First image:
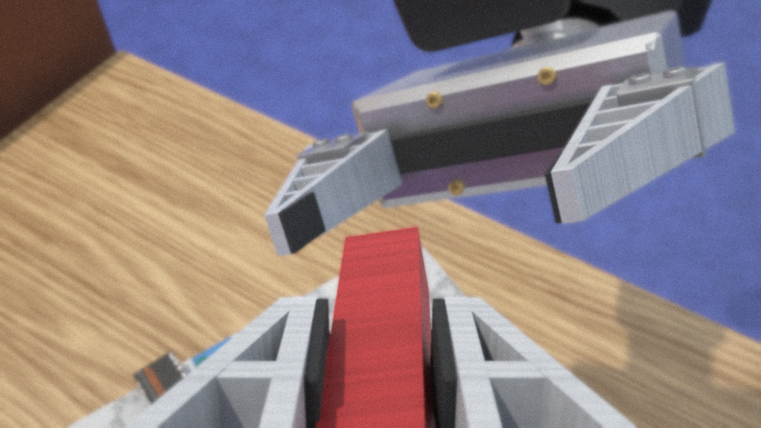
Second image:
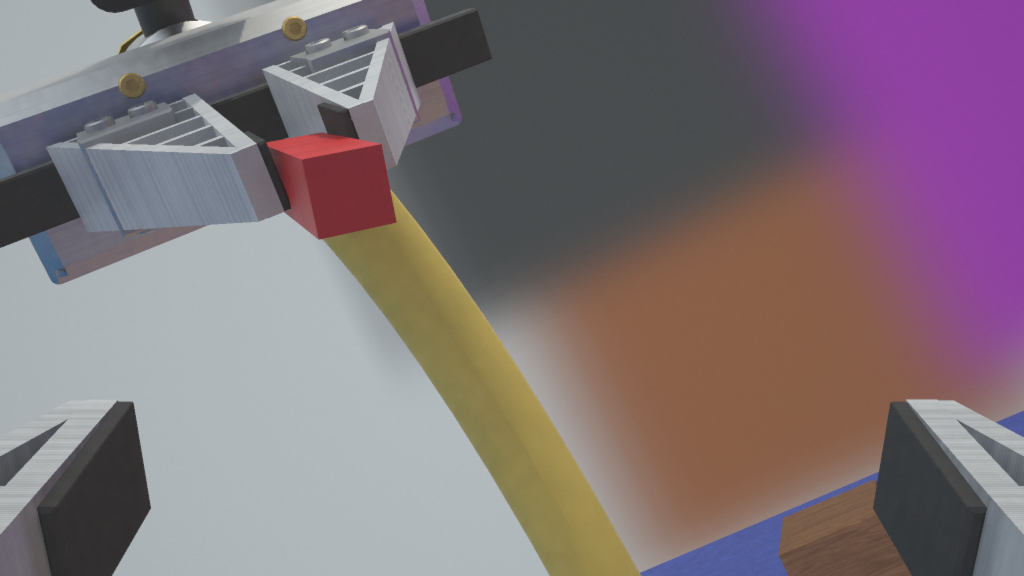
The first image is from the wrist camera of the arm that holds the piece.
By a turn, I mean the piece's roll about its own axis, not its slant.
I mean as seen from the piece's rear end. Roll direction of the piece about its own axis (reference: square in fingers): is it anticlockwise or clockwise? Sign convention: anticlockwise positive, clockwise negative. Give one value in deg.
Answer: 10.2
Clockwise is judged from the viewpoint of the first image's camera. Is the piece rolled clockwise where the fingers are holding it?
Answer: no
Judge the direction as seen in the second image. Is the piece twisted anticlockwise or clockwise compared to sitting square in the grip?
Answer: clockwise
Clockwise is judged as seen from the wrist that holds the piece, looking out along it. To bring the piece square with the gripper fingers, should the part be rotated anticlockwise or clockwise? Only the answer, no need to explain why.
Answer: clockwise
